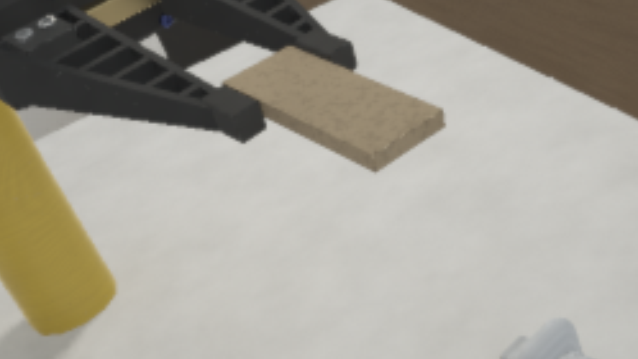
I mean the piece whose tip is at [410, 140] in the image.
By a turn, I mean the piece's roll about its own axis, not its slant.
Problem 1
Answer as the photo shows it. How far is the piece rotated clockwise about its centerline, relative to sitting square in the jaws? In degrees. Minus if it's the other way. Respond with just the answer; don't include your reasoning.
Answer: 4
